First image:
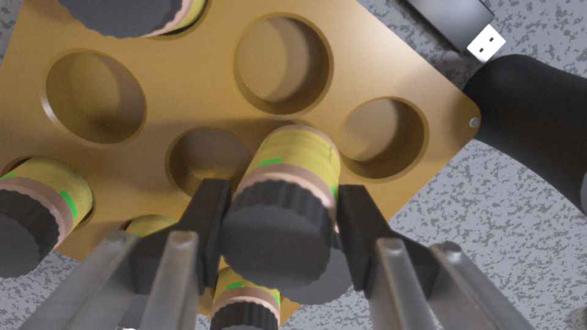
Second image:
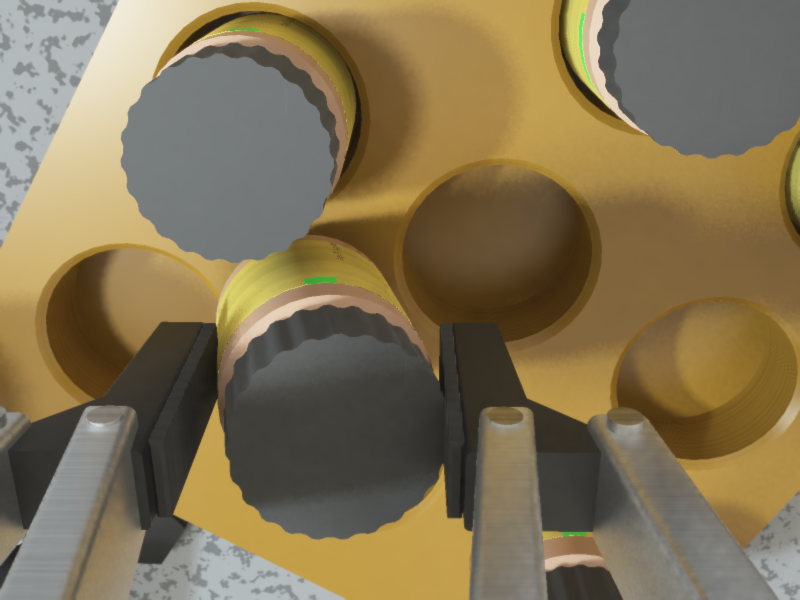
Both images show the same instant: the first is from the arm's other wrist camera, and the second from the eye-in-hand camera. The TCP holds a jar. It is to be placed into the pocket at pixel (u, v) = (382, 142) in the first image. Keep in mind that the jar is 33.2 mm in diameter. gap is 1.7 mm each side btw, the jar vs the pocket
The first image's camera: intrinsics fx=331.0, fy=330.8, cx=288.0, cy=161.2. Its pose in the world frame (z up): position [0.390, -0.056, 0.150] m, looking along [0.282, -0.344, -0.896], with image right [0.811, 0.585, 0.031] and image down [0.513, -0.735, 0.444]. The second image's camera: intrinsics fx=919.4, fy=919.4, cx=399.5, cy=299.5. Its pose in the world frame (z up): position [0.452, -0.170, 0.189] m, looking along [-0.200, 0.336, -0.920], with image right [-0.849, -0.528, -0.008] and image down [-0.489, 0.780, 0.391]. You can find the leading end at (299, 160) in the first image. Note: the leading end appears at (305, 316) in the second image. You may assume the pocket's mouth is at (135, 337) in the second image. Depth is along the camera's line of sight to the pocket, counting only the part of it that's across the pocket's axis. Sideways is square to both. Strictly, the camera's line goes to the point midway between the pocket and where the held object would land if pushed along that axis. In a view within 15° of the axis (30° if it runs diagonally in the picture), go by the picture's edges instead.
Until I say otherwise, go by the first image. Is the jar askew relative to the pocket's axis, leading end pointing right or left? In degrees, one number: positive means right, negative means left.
+12

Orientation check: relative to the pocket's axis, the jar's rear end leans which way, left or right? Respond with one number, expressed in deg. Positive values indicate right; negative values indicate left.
-12
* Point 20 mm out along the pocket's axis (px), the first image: (397, 164)
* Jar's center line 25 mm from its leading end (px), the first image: (288, 196)
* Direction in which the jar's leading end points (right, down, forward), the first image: [0.17, -0.49, 0.85]
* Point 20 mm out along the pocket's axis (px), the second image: (105, 385)
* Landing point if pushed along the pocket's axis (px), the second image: (308, 304)
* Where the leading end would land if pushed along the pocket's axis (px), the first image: (298, 154)

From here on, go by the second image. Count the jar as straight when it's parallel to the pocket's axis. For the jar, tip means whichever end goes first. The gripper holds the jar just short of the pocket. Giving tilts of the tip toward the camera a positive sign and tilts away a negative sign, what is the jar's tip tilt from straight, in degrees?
-9°

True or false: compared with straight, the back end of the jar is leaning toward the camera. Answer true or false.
true

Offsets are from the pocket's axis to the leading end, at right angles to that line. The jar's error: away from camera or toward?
Toward the camera.

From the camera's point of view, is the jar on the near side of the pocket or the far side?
The near side.
